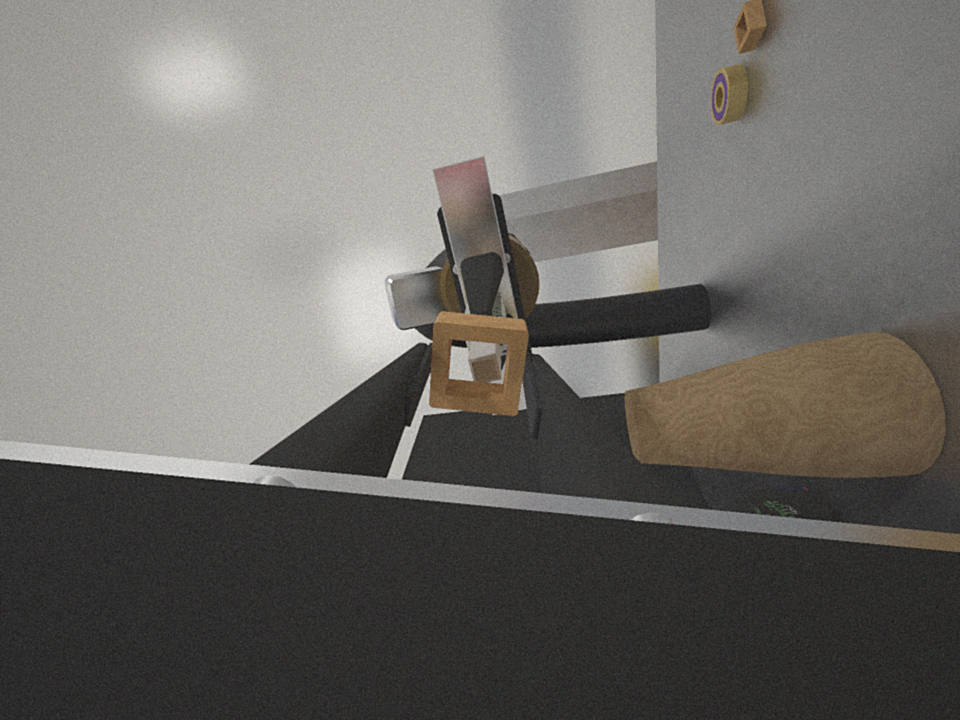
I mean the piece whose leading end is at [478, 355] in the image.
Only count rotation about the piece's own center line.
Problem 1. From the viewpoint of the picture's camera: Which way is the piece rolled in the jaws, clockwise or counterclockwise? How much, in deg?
0°
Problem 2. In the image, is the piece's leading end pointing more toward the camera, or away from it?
away
